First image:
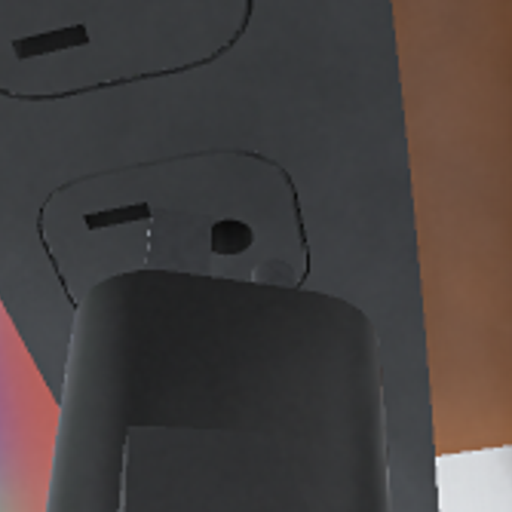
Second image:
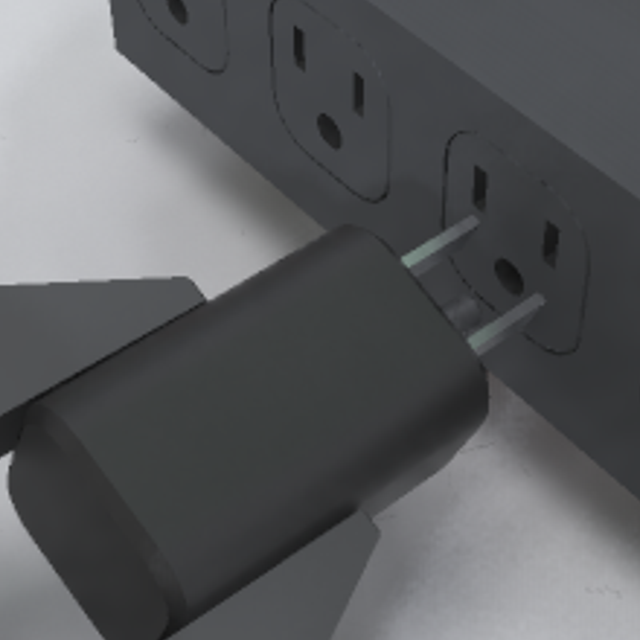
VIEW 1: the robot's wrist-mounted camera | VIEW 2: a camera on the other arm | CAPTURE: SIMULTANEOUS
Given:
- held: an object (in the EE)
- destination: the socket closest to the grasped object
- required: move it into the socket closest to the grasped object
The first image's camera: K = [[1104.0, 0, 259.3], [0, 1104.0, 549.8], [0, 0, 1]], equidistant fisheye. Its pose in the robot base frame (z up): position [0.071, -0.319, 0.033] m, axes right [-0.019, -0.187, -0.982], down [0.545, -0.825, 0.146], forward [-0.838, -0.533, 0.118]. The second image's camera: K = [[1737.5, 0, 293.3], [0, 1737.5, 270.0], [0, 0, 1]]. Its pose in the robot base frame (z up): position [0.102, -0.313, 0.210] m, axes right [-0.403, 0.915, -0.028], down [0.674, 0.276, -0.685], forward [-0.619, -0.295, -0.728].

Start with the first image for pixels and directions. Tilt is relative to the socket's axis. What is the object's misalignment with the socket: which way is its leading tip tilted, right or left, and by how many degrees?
Right, 4.5 degrees
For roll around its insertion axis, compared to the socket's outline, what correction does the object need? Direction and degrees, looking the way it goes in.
Counterclockwise 21.3°
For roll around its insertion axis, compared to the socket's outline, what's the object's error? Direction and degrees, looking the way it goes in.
Clockwise 21.3°
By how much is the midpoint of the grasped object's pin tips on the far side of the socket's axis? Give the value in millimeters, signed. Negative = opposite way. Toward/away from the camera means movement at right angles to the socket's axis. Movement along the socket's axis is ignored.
-1.1
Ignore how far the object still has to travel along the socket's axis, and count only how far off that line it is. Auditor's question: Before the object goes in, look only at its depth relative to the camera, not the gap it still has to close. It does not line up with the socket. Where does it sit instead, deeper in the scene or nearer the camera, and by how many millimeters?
Nearer the camera, 1.1 mm
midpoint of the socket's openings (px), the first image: (176, 247)
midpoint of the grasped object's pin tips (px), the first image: (220, 264)
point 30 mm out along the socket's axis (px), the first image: (184, 468)
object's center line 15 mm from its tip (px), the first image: (215, 367)
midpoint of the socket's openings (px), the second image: (512, 245)
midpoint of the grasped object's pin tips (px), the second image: (487, 287)
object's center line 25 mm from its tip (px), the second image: (342, 380)
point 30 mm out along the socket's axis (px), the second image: (328, 361)
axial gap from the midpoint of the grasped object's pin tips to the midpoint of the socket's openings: 4.1 mm
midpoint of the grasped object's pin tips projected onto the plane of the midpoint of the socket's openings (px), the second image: (510, 272)
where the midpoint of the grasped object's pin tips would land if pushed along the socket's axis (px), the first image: (218, 238)
